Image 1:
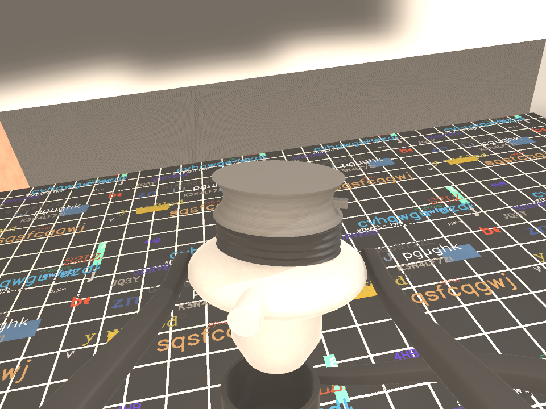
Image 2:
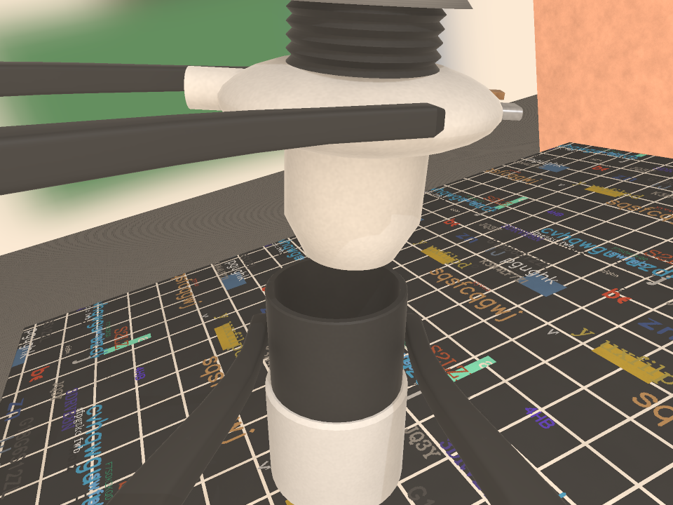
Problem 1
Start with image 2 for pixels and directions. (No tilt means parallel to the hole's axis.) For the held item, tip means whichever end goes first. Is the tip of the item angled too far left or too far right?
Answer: Too far left
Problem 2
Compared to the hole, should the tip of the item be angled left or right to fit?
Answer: Right.
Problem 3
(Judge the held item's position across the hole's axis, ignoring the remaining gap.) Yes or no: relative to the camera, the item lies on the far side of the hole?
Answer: No
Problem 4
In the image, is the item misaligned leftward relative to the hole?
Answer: No
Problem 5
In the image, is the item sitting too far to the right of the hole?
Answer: Yes
